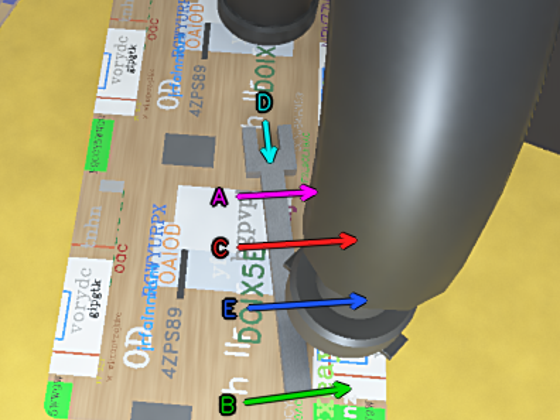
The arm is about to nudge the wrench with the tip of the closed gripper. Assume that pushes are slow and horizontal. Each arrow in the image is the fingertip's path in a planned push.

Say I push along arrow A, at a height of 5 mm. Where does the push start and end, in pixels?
From [238, 196] to [314, 192]

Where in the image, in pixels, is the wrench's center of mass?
[279, 239]

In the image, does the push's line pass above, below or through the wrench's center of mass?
Above it

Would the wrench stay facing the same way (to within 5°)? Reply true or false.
false
